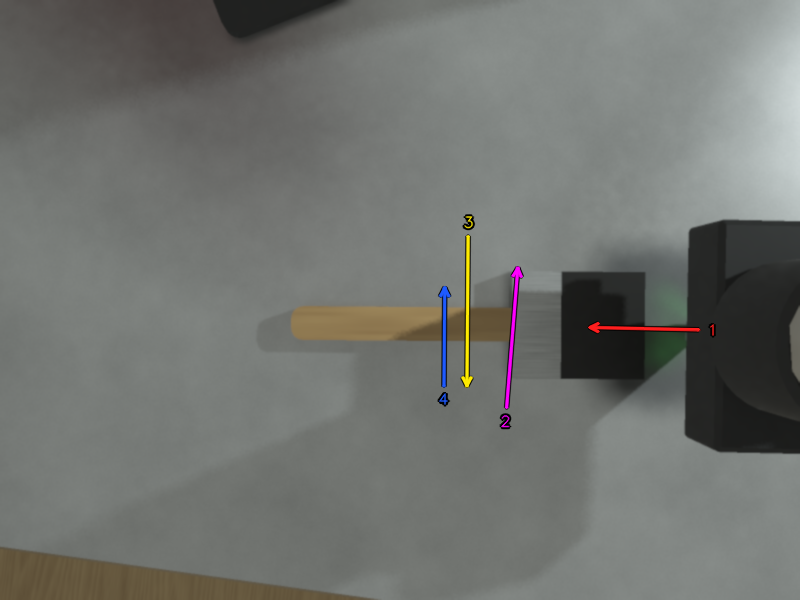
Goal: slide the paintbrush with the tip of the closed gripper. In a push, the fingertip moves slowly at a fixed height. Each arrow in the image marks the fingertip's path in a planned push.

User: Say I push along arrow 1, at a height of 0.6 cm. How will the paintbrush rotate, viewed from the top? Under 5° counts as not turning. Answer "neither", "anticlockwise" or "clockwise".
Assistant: neither
